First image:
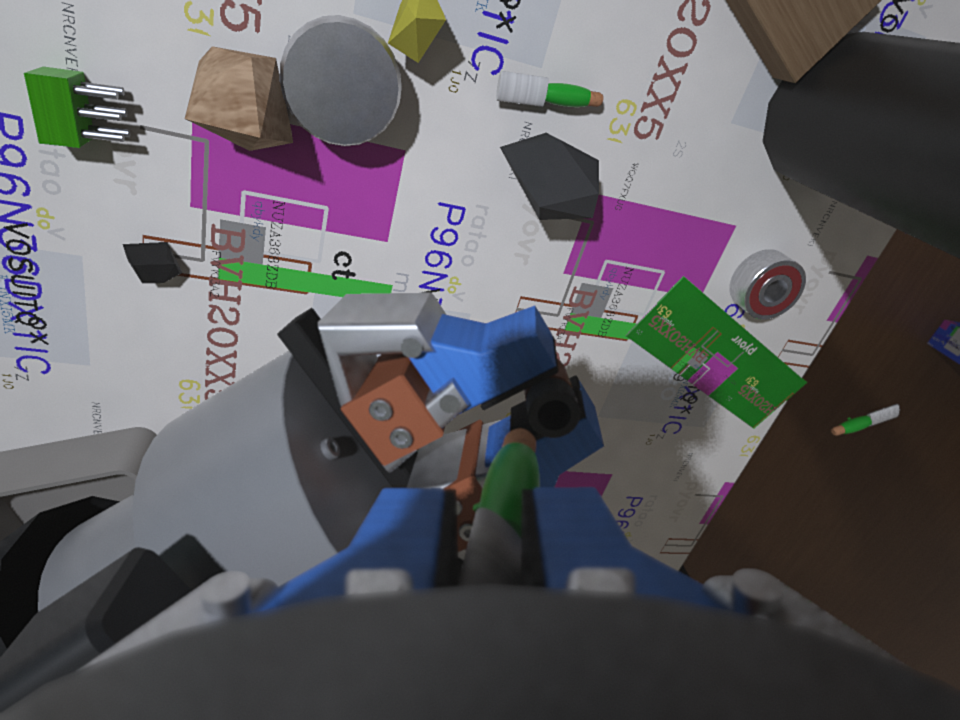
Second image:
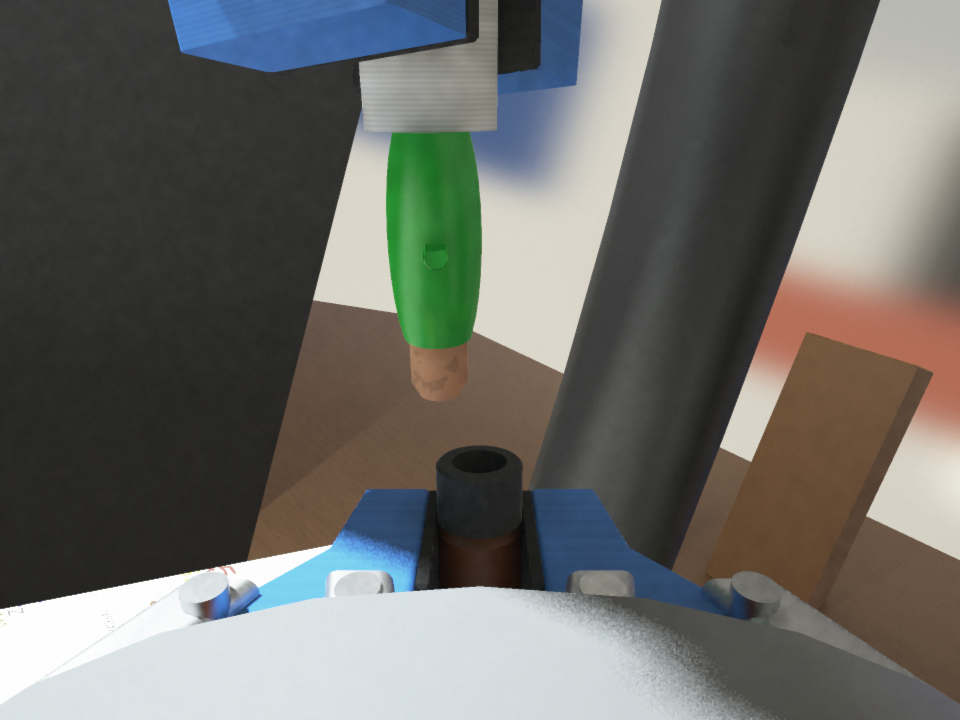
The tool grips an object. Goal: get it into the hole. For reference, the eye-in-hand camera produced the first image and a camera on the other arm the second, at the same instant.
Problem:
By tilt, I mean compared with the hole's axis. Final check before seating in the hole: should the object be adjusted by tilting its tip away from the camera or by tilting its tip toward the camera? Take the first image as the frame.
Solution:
It should be adjusted by tilting its tip 4° away from the camera.

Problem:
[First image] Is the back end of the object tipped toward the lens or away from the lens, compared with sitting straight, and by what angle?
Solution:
Away from the lens, 4°

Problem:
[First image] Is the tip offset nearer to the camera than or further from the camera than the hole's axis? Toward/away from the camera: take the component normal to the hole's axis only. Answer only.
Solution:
Nearer

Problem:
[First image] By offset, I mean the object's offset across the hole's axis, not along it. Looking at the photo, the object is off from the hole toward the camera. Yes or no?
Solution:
Yes

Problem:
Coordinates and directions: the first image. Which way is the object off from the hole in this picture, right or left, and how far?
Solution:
Left, 7.5 mm

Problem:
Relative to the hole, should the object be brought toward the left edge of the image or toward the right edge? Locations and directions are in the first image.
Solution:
It should be brought toward the right edge.

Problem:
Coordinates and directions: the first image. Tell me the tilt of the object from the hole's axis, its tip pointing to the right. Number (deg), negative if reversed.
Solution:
10

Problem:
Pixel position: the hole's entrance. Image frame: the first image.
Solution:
(554, 415)

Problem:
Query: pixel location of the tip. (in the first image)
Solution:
(520, 438)

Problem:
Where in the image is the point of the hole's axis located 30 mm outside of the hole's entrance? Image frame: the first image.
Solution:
(574, 494)

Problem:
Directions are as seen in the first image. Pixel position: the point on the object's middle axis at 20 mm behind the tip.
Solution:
(508, 506)

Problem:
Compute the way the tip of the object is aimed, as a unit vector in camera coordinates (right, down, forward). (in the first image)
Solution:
[0.16, -0.43, 0.89]

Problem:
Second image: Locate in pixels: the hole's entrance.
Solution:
(479, 461)

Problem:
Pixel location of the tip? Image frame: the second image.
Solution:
(440, 391)

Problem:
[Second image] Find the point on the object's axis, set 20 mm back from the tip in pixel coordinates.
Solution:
(433, 208)

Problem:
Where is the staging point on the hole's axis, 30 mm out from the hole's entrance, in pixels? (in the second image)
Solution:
(477, 216)

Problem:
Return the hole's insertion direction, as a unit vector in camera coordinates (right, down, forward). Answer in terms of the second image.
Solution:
[0.01, 0.97, 0.25]

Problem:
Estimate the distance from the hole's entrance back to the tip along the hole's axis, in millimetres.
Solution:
11.3

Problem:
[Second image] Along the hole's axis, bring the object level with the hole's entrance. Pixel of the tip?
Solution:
(442, 484)

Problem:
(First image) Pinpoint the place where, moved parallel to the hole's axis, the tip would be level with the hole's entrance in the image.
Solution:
(517, 413)
